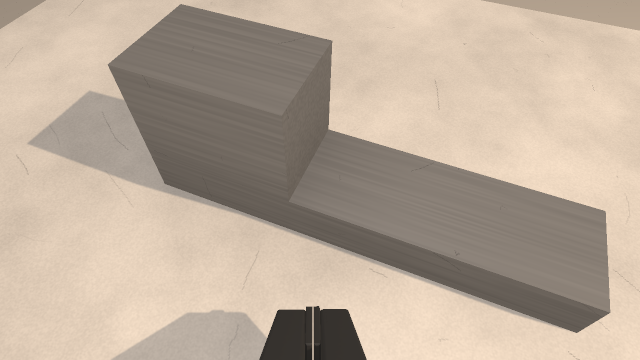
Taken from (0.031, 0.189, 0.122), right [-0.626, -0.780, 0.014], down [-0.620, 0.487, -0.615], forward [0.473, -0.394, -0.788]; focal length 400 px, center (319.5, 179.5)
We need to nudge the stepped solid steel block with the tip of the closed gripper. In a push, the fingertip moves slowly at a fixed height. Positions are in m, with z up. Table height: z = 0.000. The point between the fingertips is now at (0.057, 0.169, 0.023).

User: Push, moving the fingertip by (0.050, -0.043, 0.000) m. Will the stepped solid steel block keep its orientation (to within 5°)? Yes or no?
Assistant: Yes

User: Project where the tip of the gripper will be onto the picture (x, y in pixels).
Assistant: (321, 134)
